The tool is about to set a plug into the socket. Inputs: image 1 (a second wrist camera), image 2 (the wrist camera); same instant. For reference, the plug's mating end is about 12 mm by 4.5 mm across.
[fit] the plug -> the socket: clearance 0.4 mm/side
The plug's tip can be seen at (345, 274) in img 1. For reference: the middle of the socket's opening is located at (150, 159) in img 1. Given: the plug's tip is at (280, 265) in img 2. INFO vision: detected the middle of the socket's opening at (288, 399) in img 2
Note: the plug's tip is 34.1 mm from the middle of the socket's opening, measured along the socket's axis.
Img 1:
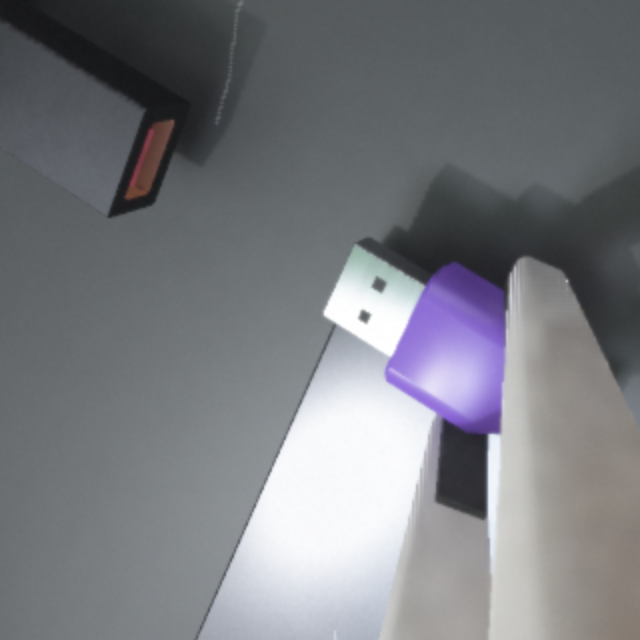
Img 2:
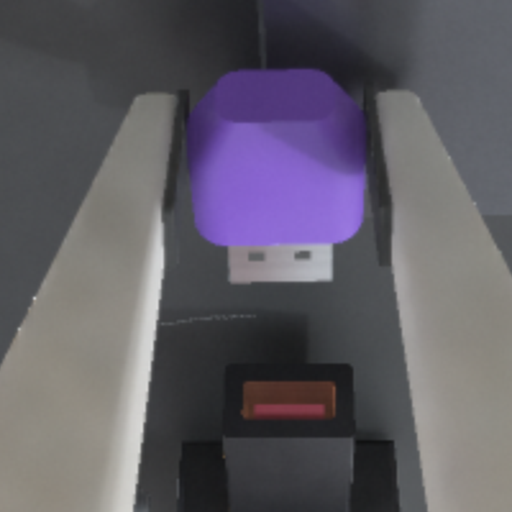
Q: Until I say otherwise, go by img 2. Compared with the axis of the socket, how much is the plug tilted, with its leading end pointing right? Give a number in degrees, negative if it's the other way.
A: 0.7
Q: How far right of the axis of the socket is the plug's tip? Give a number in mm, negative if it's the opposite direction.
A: -1.0
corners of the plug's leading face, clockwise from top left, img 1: (353, 242), (368, 234), (337, 305), (321, 315)
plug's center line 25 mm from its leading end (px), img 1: (498, 369)
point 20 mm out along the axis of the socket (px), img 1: (260, 229)
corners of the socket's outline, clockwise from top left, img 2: (243, 381), (334, 381), (335, 418), (242, 418)
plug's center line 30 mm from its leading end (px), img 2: (275, 105)
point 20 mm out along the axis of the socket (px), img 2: (288, 326)
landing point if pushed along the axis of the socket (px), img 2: (281, 399)
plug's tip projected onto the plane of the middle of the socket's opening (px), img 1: (152, 153)
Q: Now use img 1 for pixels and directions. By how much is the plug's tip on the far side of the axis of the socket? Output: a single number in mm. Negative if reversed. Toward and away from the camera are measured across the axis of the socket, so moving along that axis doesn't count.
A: -0.5
